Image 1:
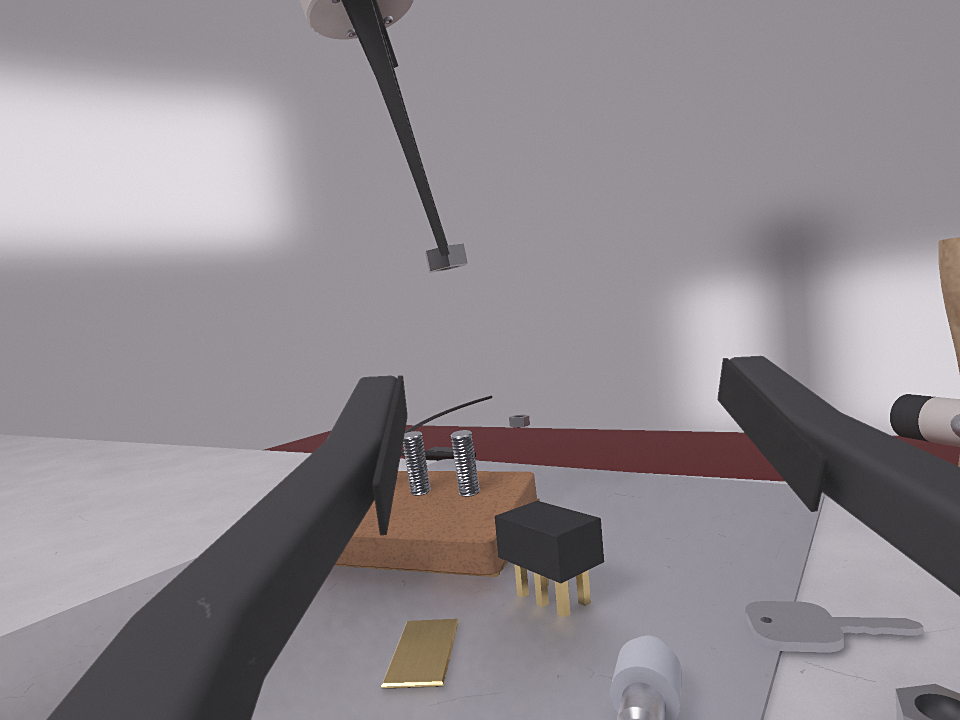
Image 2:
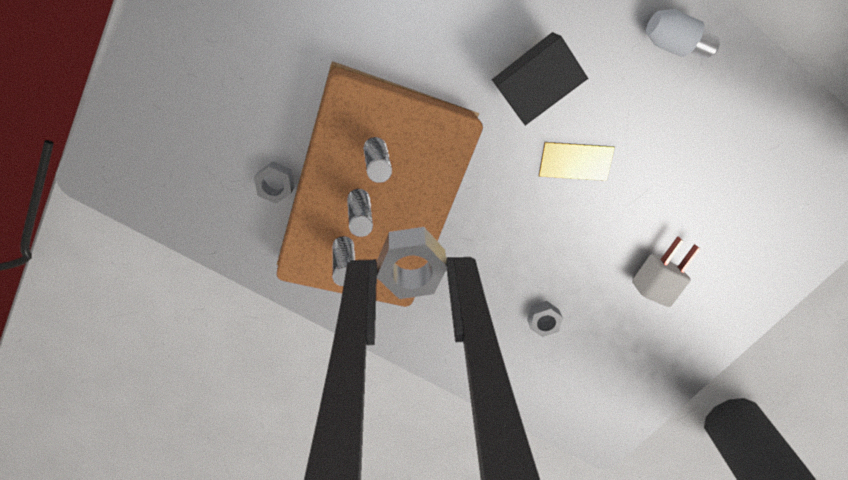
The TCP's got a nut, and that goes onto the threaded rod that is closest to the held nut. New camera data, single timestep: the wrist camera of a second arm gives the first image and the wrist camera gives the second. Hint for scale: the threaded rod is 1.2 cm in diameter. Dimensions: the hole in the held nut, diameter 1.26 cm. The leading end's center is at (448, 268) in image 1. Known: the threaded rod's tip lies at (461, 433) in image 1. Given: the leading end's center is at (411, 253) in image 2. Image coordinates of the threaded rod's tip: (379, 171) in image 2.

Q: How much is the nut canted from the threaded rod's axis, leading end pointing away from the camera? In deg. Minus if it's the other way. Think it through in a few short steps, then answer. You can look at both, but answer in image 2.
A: Leading end at (411, 253)
10 mm back along its center line: (412, 272)
If it were straight, that would be at (415, 270)
The difference has a component of 1.6 px away from the camera
At about 2.75 px/mm, that's 1.6 / 2.75 = 0.6 mm
Its tail end leans asin(0.6 / 10) = 3° that way, so its leading end points toward the camera
Answer: -3

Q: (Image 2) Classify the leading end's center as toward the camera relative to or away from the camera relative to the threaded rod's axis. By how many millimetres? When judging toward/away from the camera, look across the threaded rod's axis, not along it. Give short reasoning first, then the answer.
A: Image 2: leading end at (411, 253), threaded rod at (379, 171)
Image 1: leading end at (448, 268), threaded rod at (461, 433)
Let g be the gap along the axis, d the offset away from image 2's camera, and s the offset to the right in image 2
s ≈ 5.1 mm
In image 2 it looks 27.8 mm out along the axis: 0.37 g + 0.93 d - 0.03 s = 27.8
In image 1 it looks 83.6 mm out along the axis: 0.96 g - 0.03 d - 0.29 s = 83.6
Solving: g = 88.5 mm, d = -5.1 mm
Answer: 5.1 mm toward

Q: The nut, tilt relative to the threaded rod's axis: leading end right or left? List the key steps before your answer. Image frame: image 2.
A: Leading end at (411, 253)
10 mm back along its center line: (412, 272)
If it were straight, that would be at (415, 270)
The difference has a component of 3.3 px left
At about 3.25 px/mm, that's 3.3 / 3.25 = 1.0 mm
Its tail end leans asin(1.0 / 10) = 6° that way, so its leading end points right
Answer: Right
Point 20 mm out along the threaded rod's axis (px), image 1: (456, 397)
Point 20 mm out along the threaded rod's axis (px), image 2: (382, 188)
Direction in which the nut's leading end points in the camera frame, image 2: [-0.05, -0.54, 0.84]
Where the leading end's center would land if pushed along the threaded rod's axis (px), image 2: (388, 159)
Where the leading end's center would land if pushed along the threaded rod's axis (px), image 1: (471, 434)

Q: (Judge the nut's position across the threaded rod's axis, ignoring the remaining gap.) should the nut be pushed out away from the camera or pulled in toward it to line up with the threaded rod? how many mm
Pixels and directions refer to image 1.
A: pushed out away from the camera, 4.6 mm

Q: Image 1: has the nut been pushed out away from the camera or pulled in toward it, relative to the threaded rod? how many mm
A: pulled in toward the camera, 4.6 mm
